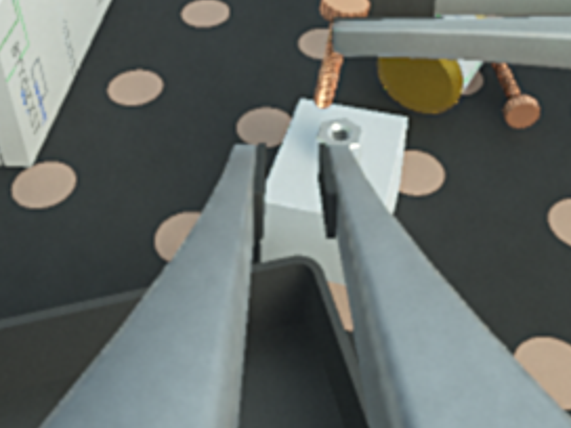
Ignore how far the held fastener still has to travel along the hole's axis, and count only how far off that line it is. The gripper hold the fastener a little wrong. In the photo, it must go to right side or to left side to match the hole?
Right side

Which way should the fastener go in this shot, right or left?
It should go right.

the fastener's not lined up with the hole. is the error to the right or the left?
to the left

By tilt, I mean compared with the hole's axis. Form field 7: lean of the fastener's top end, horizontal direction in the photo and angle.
Right, 9°

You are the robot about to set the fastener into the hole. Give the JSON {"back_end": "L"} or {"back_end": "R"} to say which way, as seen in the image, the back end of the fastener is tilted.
{"back_end": "R"}

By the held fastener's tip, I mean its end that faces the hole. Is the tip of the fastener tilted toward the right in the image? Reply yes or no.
no
